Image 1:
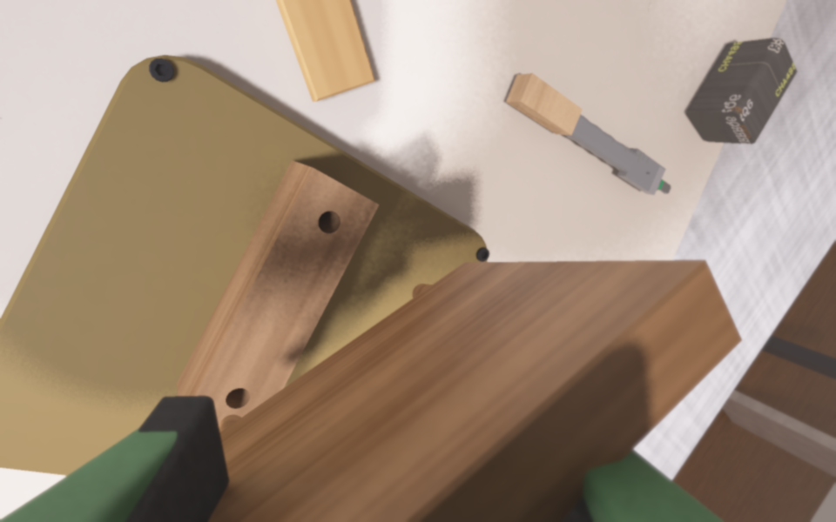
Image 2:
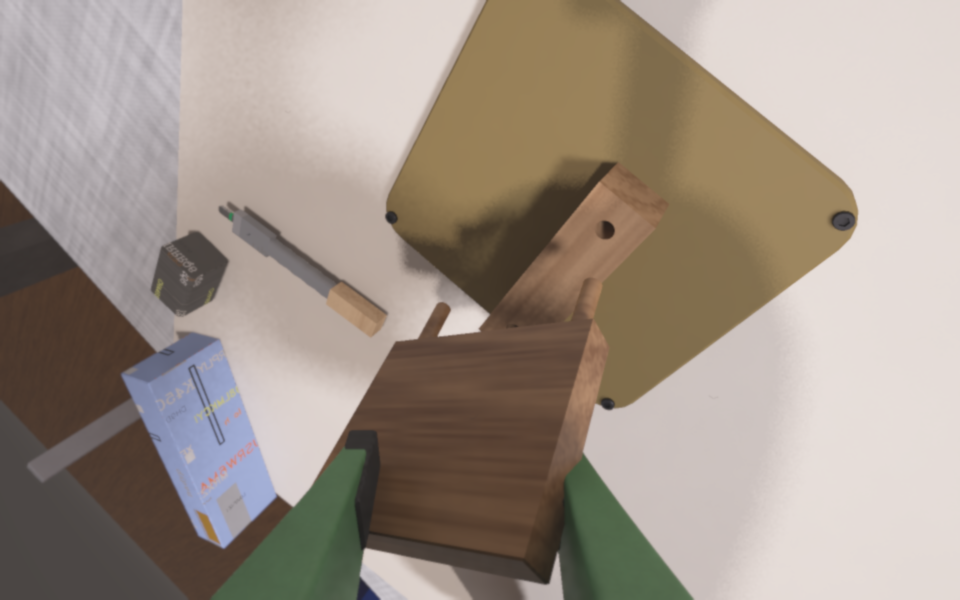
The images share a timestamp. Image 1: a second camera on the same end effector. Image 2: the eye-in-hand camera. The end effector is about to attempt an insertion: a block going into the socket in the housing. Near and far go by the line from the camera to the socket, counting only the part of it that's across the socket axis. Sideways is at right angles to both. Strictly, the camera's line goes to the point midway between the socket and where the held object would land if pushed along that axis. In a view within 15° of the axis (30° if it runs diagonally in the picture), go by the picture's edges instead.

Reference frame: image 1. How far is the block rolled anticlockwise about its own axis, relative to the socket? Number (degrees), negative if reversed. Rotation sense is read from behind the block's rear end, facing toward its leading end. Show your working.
Across its leading end, its midline runs from (221, 432) to (428, 288)
Matched to the socket, that would run from (281, 474) to (381, 244)
So it's rolled about 34° clockwise
So: -34

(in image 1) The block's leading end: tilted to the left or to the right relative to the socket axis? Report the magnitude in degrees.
Right, 6°

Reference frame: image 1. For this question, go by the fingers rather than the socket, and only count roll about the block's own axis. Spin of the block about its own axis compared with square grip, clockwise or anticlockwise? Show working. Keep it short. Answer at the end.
Across its leading end, its midline runs from (221, 432) to (428, 288)
Square in the fingers, that would run from (199, 366) to (444, 345)
So it's rolled about 31° anticlockwise
So: Anticlockwise

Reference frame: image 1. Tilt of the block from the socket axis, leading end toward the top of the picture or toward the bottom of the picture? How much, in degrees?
Down, 17°

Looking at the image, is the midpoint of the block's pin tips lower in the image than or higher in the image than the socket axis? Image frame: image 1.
Lower

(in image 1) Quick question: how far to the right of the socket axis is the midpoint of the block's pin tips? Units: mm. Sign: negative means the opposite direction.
+5.6
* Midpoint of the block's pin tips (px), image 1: (333, 354)
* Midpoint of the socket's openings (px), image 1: (283, 310)
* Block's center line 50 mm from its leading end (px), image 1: (426, 441)
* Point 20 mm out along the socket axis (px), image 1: (307, 348)
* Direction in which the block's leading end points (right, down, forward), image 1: [-0.36, 0.01, 0.93]
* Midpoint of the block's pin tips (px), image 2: (511, 295)
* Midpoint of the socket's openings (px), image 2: (554, 285)
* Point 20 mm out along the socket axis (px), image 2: (527, 320)
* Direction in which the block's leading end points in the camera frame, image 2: [0.34, -0.70, 0.62]
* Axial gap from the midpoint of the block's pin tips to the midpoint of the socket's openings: 17.3 mm
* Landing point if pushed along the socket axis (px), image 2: (536, 267)
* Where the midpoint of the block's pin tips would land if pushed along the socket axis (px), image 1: (309, 322)

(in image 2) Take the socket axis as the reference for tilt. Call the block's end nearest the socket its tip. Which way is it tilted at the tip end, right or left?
left

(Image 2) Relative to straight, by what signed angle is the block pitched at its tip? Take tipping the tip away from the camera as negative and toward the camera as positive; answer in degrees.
+12°

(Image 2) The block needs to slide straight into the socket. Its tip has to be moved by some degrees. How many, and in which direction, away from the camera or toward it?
12 degrees, away from the camera.
